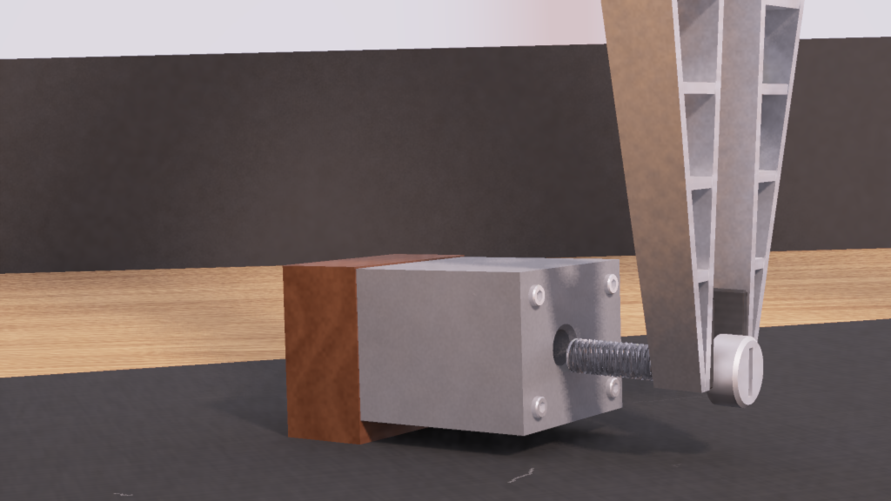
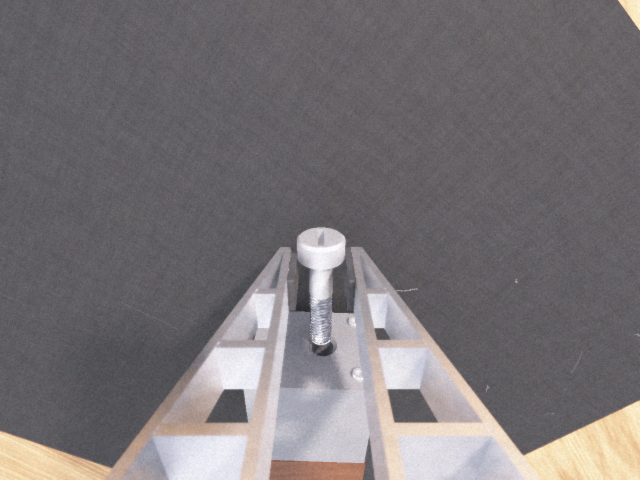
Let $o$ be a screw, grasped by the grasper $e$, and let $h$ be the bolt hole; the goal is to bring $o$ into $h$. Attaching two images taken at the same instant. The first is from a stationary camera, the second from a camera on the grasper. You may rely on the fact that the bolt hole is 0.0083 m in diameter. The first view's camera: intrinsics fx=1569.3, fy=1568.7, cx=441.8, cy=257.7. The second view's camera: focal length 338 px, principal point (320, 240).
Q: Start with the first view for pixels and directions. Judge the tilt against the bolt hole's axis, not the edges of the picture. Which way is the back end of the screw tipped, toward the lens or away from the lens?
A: Away from the lens

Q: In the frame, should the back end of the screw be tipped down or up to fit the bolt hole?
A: up

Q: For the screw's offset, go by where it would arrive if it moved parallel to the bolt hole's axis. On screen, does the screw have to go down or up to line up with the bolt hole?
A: Up

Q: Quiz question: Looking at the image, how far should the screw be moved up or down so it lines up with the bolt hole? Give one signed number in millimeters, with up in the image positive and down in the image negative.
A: +1.6 mm

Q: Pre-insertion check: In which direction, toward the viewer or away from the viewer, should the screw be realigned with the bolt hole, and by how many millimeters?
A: Toward the viewer, 0.9 mm
